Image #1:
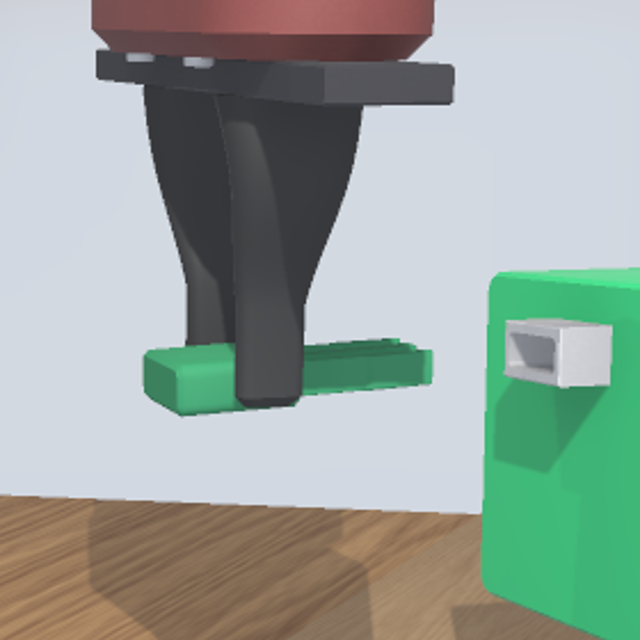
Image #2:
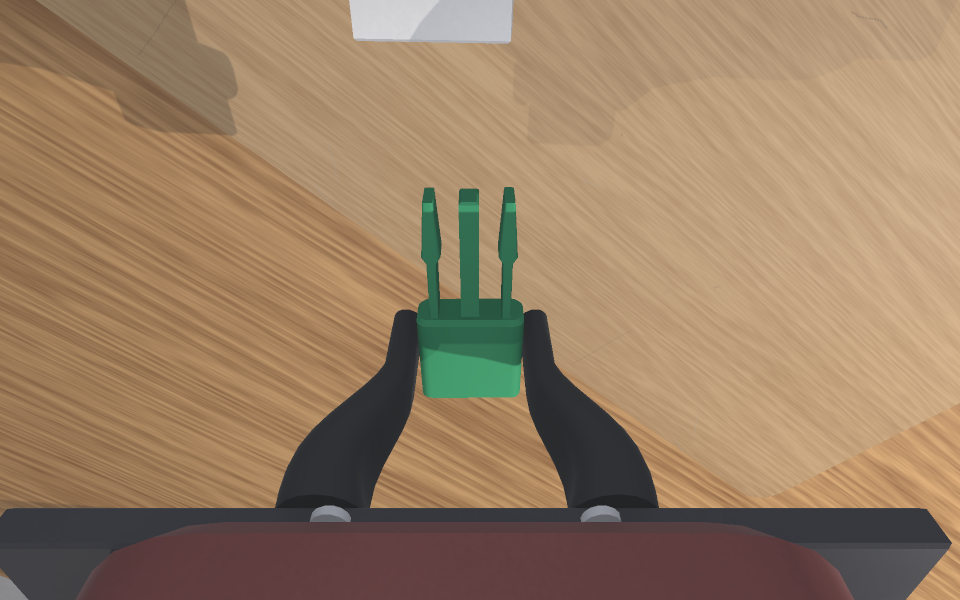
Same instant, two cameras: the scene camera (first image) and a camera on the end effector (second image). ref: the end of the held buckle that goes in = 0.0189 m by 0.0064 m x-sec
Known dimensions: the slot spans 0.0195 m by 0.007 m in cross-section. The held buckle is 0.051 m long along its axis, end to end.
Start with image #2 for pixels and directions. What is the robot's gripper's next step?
Swing the held buckle's rear end 2° toward the camera, pivoting on its tip. Roll it 4° counterclockwise, as seen from its rear end. Shift the held buckle 5.0 mm left. Then slide it straight in.
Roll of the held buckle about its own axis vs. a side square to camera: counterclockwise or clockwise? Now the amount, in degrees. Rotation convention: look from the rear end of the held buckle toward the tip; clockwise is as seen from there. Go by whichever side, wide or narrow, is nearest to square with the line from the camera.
counterclockwise, 1°
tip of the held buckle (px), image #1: [413, 360]
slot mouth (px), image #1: [531, 352]
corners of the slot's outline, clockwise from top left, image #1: [509, 331], [555, 338], [554, 375], [508, 366]
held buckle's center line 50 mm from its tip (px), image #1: [163, 382]
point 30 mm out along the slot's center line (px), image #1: [389, 358]
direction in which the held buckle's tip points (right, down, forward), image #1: [0.95, -0.13, 0.27]
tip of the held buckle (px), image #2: [468, 194]
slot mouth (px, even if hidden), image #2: [436, 35]
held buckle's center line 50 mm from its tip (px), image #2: [471, 383]
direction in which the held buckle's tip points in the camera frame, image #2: [0.00, -0.80, -0.60]
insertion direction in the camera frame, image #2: [0.00, -0.82, -0.57]
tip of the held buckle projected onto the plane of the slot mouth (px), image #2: [468, 36]
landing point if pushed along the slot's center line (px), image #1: [543, 355]
